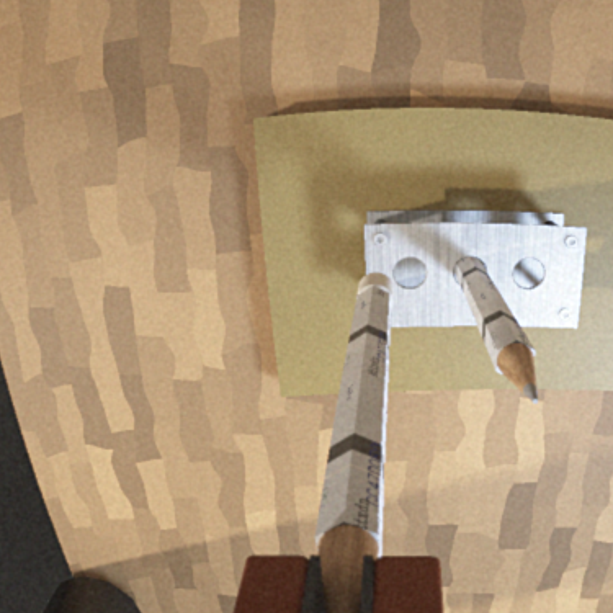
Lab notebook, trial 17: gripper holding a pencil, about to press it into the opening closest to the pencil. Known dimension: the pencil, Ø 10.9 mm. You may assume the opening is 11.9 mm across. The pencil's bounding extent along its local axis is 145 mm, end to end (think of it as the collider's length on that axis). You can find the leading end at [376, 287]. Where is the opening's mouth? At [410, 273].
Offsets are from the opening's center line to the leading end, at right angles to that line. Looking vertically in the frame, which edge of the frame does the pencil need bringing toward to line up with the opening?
The bottom edge
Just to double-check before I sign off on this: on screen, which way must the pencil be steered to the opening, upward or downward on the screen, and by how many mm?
Downward, 4.4 mm
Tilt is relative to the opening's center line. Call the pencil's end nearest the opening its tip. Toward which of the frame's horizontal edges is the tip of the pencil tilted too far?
Toward the top edge
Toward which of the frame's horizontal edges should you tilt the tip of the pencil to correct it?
Toward the bottom edge
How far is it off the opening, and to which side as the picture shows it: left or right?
11.9 mm to the left
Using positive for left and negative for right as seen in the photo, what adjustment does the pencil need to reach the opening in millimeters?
-11.9 mm
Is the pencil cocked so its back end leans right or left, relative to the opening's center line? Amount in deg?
2° left
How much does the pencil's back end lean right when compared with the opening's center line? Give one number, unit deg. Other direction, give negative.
-2
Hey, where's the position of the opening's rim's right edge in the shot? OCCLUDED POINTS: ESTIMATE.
[426, 272]
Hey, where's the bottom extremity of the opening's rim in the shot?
[410, 288]
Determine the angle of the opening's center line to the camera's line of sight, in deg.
14
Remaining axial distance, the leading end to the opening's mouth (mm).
Hard to tell when looking along the axis: probably 18 to 43 mm. A side view would help.
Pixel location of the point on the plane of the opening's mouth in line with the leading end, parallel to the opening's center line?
[377, 262]
